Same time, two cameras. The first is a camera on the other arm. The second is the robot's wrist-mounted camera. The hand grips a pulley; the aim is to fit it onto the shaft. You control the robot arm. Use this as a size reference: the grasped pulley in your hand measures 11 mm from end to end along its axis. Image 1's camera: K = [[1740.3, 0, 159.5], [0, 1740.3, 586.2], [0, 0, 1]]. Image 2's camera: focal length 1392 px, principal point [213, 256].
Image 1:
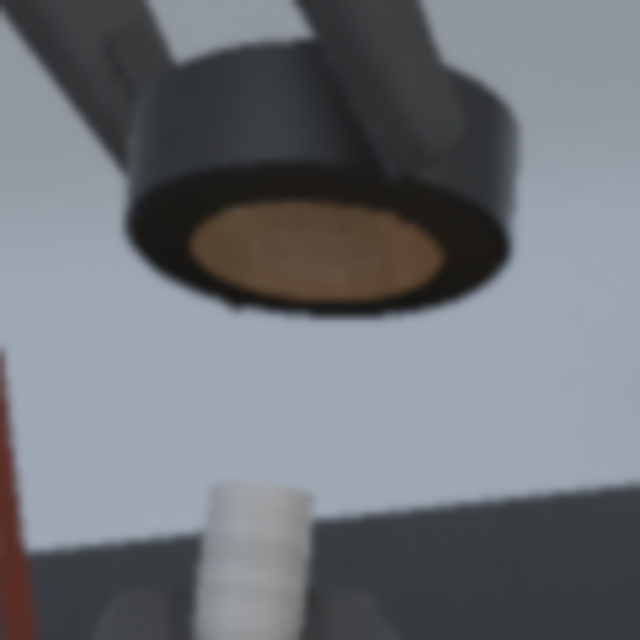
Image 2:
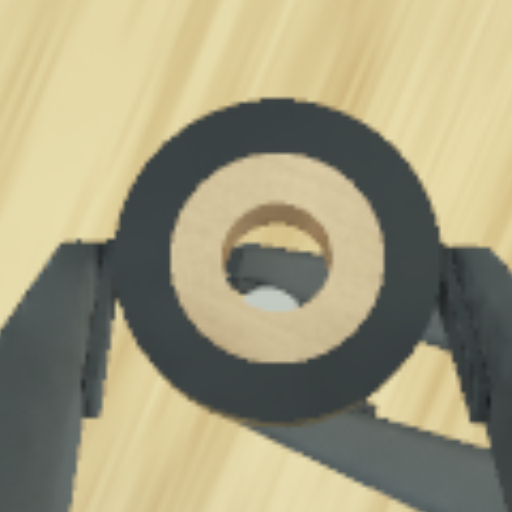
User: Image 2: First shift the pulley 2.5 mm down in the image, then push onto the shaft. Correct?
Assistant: Not yet. Swing the pulley's back end 2° right, pivoting on its leading end. Then make that move, and guide it straight on.
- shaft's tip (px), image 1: [261, 493]
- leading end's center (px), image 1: [314, 254]
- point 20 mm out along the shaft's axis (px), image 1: [286, 254]
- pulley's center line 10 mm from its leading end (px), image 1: [324, 141]
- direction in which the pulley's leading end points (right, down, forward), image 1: [-0.10, 0.98, -0.19]
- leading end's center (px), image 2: [276, 274]
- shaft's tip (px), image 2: [267, 322]
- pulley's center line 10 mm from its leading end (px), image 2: [276, 257]
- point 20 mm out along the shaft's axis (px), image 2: [276, 298]
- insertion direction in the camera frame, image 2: [0.00, 0.17, 0.98]
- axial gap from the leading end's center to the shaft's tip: 20.5 mm
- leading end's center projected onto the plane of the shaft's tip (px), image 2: [267, 302]
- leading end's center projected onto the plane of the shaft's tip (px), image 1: [290, 498]
